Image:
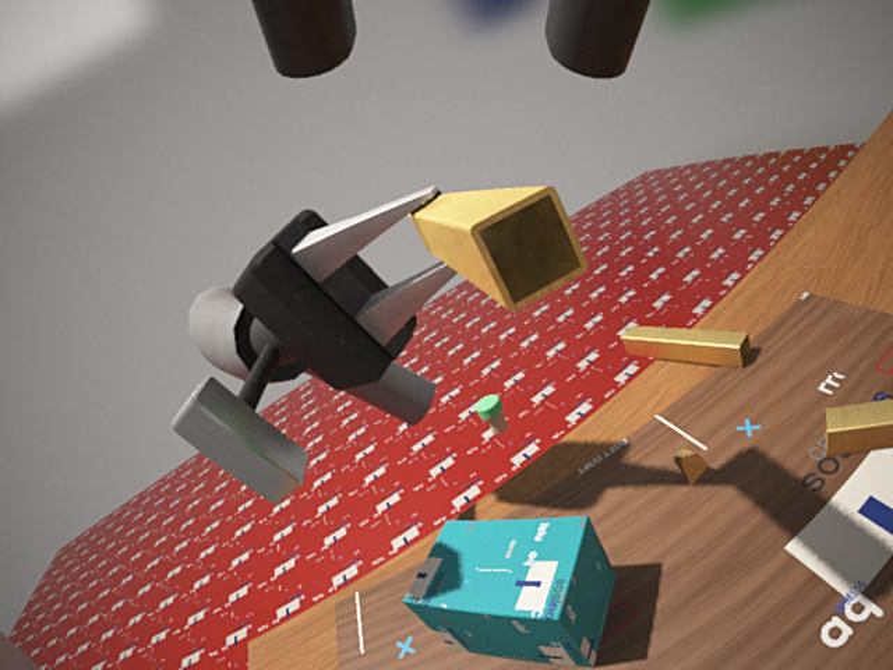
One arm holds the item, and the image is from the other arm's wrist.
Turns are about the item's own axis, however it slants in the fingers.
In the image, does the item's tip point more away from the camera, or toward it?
toward

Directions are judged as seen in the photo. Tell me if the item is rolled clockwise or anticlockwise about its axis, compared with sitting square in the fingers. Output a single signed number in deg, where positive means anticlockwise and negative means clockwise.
-14
